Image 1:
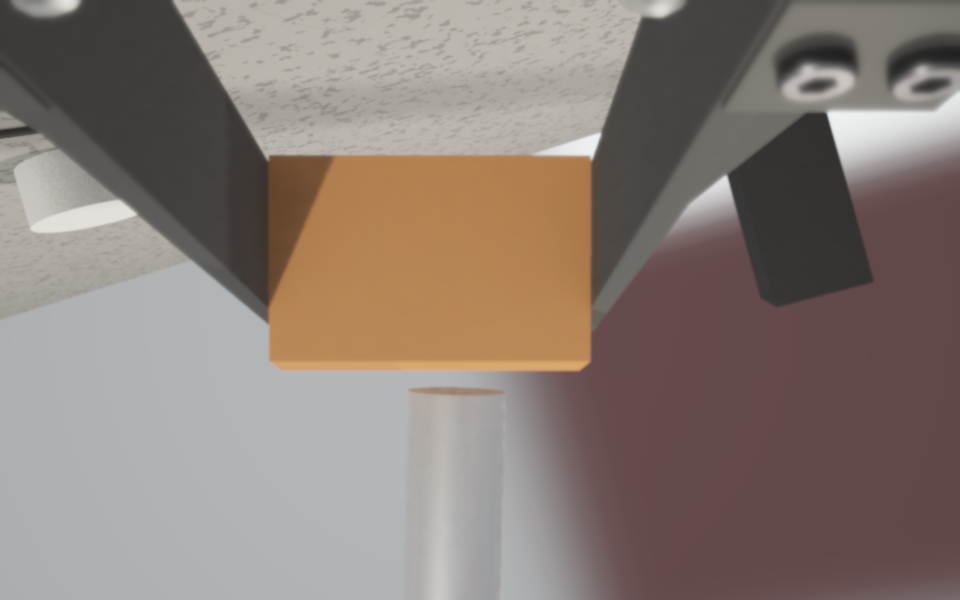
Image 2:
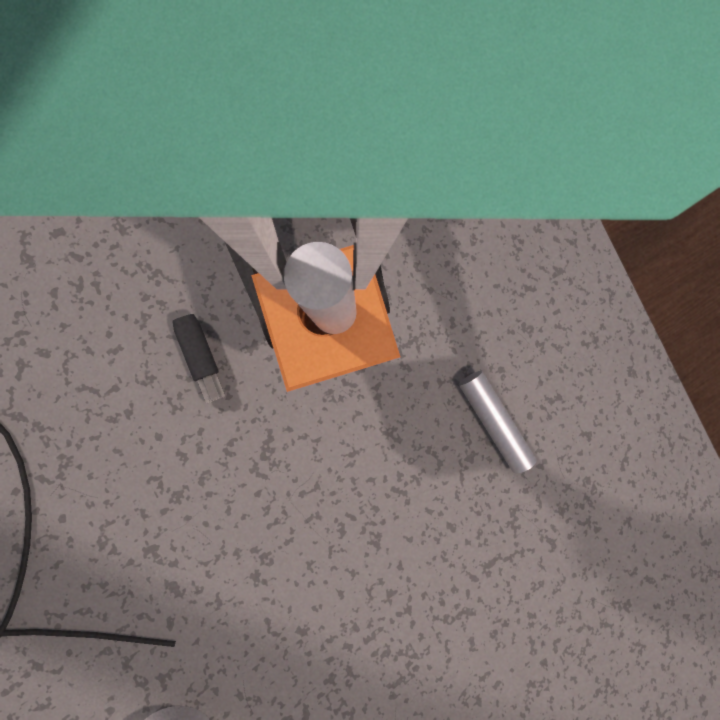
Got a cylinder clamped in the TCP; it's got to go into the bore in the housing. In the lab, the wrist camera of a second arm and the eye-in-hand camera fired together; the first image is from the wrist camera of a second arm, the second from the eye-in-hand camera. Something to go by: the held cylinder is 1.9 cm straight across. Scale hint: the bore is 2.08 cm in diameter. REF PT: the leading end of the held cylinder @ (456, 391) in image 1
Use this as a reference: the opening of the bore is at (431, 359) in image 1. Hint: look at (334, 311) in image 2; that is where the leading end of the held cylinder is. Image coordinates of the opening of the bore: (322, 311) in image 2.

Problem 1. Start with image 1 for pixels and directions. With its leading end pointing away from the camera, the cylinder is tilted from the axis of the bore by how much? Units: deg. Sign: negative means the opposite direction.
2

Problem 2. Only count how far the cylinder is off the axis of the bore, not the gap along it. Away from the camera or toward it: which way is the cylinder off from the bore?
away

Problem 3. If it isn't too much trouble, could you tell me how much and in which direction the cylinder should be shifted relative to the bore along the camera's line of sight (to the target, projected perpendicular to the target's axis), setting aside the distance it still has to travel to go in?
2.4 mm toward the camera

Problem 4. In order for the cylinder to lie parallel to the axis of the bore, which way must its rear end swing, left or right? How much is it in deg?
Right, 2°

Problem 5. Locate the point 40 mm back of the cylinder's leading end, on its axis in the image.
(451, 597)

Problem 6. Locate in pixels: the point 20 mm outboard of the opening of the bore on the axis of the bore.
(431, 464)

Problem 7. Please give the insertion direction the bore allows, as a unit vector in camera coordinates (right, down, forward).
[0.00, -1.00, -0.02]

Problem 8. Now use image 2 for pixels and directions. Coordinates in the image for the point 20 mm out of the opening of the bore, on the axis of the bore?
(319, 305)

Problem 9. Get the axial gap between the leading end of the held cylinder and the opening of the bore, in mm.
6.3 mm

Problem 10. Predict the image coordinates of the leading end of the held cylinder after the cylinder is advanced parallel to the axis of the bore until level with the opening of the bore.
(334, 313)

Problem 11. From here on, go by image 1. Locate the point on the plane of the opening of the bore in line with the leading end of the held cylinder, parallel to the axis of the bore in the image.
(456, 358)
